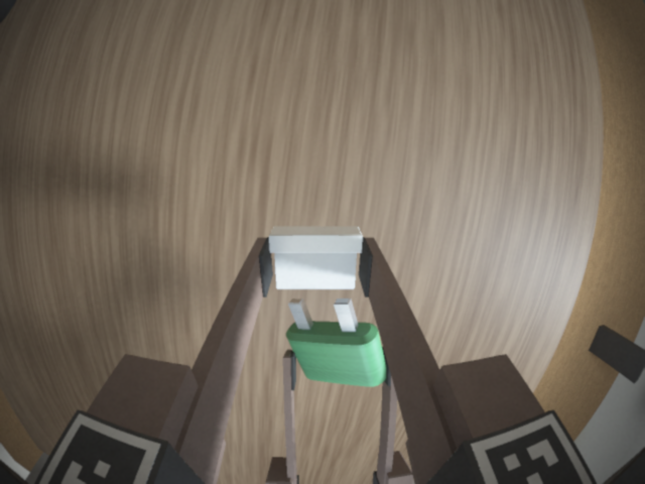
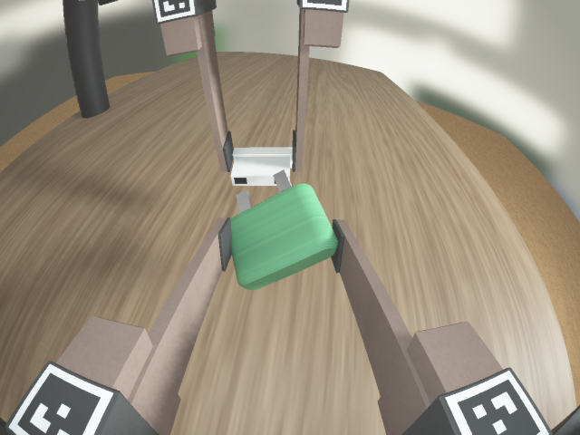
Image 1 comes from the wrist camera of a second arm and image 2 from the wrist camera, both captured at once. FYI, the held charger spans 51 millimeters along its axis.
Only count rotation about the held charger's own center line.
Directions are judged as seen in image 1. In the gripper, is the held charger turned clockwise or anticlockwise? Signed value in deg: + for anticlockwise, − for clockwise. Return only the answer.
-24
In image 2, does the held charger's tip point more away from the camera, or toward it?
Away
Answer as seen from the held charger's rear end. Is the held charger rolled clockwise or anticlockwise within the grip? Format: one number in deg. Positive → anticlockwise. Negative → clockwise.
24
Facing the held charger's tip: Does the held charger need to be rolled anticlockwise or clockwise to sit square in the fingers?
Anticlockwise
